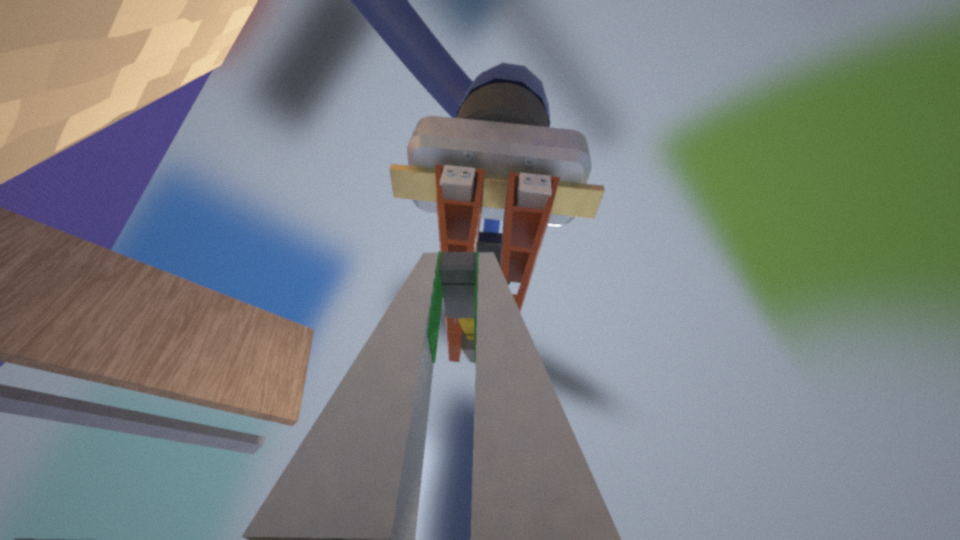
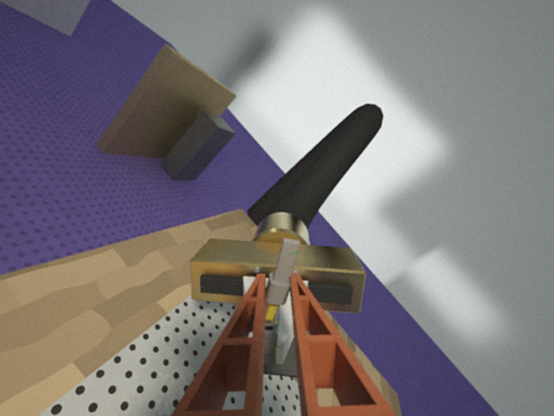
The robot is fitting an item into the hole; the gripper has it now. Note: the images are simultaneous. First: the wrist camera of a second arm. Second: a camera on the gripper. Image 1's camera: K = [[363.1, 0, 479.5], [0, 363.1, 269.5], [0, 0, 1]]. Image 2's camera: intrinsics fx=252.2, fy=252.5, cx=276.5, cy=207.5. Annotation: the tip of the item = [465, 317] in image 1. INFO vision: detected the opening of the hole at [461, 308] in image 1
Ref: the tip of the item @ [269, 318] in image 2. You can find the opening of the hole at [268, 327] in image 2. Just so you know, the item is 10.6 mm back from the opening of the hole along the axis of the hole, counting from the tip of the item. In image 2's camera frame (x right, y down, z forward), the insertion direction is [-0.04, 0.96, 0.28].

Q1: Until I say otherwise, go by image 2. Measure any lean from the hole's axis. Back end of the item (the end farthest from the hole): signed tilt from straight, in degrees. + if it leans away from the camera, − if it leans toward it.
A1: -5°
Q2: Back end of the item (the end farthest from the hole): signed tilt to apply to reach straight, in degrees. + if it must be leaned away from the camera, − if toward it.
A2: 5°
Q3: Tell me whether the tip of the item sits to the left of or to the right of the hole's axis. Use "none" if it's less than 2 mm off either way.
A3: none
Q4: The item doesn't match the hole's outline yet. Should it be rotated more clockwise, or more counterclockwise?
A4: It should be rotated more clockwise.
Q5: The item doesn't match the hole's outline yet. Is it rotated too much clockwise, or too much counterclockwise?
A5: It's rotated too much counterclockwise.
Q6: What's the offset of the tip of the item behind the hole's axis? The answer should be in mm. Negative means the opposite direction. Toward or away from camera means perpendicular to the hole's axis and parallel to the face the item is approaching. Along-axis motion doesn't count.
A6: -4.2
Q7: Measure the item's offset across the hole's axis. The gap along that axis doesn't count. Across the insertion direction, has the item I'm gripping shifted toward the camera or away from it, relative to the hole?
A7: It has shifted toward the camera.
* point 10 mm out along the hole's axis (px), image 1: [463, 325]
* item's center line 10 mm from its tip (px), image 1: [471, 330]
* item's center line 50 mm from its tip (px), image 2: [291, 244]
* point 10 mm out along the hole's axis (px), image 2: [268, 314]
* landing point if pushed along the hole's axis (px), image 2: [268, 333]
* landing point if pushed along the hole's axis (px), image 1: [464, 299]
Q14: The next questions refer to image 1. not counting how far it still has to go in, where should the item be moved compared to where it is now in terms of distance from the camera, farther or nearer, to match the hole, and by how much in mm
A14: nearer, 4.1 mm
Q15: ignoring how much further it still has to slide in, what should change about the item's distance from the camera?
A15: make it closer
